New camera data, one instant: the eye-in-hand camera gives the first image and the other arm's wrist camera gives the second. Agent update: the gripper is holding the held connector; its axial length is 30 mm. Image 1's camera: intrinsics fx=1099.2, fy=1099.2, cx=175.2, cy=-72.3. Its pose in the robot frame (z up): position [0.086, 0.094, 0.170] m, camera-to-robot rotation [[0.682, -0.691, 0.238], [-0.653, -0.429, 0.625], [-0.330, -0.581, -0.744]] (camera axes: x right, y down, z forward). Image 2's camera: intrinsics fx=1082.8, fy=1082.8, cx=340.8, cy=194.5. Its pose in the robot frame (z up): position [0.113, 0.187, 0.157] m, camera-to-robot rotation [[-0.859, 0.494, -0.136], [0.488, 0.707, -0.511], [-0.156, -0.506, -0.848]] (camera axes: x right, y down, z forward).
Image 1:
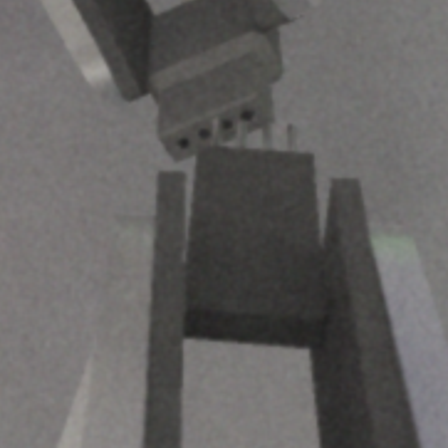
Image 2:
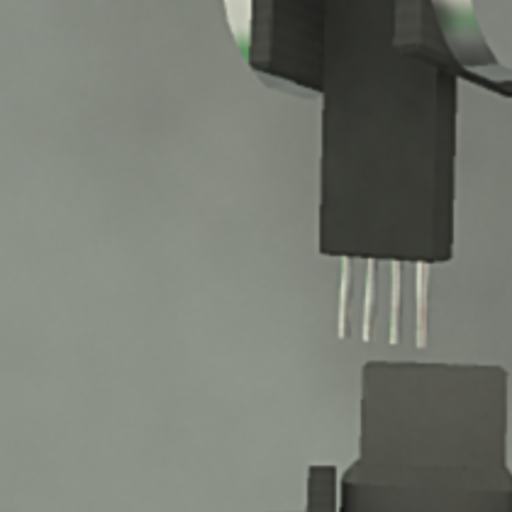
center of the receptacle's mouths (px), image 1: (215, 130)
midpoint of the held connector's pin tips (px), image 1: (254, 124)
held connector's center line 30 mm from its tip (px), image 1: (252, 325)
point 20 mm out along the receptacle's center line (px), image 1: (218, 268)
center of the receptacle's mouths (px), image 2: (434, 364)
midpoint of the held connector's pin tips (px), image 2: (382, 341)
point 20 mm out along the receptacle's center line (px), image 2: (440, 131)
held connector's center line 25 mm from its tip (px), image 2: (390, 47)
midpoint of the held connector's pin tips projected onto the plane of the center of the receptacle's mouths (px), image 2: (381, 362)
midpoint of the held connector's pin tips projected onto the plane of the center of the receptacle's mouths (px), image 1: (253, 114)
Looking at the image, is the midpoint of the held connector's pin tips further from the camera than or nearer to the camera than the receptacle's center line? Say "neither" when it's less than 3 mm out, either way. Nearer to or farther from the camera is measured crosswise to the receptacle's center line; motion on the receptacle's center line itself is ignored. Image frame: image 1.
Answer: neither
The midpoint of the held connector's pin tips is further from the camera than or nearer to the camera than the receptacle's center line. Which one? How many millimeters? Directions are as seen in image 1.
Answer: nearer, 2 mm
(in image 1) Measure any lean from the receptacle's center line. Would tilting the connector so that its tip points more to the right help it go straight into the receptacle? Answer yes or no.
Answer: no
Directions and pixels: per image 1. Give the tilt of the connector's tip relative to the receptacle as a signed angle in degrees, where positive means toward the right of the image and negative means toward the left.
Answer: +3°
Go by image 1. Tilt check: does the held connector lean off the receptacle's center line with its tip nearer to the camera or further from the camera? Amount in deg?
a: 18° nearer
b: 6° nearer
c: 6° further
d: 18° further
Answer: c
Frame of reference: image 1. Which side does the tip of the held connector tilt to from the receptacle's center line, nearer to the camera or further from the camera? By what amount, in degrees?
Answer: further, 6°
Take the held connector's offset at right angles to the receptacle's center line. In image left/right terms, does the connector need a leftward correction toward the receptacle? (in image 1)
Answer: Yes
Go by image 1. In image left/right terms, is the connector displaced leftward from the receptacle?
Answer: No
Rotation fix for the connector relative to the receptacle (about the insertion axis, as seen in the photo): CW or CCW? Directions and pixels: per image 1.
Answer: CCW
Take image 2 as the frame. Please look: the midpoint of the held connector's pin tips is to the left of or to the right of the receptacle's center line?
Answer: left
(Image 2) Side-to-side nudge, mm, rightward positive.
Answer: 4 mm
